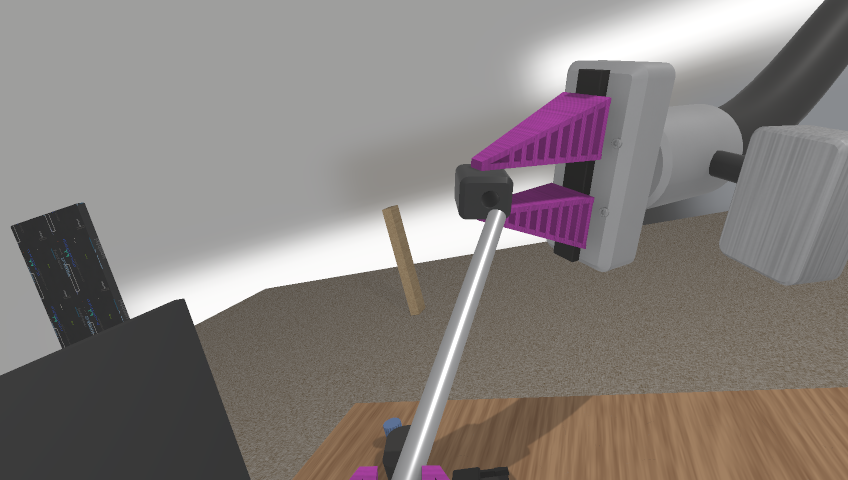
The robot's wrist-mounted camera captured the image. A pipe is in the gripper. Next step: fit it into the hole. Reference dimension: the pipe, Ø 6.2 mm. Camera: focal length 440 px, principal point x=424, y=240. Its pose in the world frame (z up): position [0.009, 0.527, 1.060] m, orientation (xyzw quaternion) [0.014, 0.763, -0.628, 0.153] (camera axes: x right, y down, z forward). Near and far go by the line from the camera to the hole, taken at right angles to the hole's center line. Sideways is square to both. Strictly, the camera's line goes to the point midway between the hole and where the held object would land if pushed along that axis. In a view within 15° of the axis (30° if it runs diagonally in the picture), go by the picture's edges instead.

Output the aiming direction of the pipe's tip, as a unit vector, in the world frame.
[-0.33, -0.81, 0.48]

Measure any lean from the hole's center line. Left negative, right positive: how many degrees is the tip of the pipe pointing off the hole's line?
29°

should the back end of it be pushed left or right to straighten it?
right

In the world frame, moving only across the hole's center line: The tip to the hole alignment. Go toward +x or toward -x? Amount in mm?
1.4 mm -x

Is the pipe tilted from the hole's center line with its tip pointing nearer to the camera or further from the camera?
nearer

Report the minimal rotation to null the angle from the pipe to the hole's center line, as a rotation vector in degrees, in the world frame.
[16, 9, 26]

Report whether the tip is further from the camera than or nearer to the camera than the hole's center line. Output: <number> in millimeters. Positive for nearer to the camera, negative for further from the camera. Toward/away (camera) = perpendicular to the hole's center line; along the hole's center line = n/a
5.2
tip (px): x=497, y=216
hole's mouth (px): x=490, y=199
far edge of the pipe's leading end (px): x=501, y=222
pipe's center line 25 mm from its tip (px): x=478, y=270
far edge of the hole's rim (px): x=493, y=206
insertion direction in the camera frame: [-0.02, -0.40, 0.91]
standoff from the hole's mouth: 30.9 mm
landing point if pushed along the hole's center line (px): x=483, y=189
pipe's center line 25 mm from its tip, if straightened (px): x=511, y=246
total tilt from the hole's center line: 31°
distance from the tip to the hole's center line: 5.2 mm
